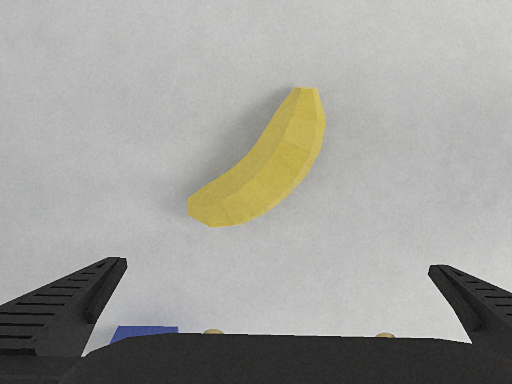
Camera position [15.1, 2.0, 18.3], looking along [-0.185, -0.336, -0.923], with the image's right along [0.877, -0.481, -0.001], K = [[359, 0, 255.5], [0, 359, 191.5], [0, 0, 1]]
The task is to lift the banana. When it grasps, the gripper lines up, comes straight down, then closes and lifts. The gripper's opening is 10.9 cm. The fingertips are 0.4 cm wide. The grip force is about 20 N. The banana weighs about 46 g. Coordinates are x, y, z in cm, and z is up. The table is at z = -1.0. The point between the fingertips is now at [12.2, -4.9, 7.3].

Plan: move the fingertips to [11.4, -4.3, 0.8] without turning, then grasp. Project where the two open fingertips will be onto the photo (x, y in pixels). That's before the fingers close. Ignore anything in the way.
[149, 190] and [356, 195]

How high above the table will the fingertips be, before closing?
1.8 cm

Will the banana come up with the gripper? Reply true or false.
false

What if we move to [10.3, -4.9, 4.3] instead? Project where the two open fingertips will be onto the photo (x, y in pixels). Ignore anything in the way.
[115, 241] and [358, 247]

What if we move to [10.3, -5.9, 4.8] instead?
[125, 263] and [369, 269]

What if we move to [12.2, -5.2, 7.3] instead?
[131, 267] and [430, 274]

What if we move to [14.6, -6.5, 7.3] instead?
[207, 268] and [505, 275]
